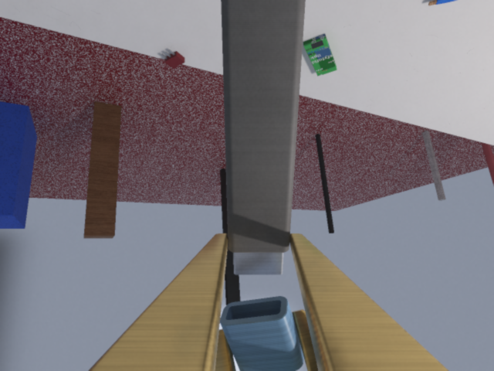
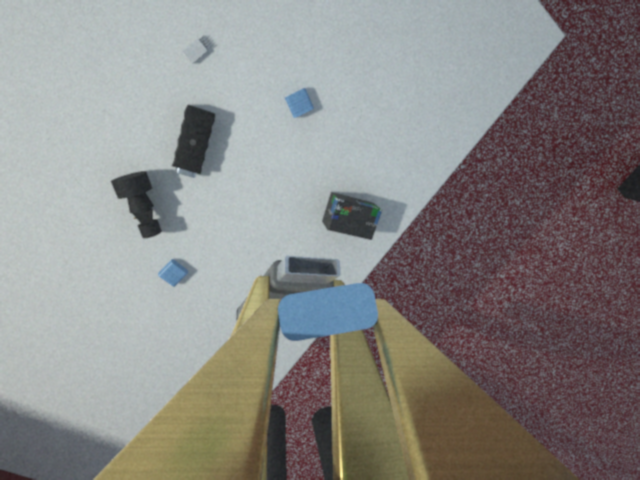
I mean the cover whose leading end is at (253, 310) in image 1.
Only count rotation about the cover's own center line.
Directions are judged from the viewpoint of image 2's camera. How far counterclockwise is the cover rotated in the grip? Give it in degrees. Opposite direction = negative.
9.8

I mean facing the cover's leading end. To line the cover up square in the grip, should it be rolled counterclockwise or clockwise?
Counterclockwise
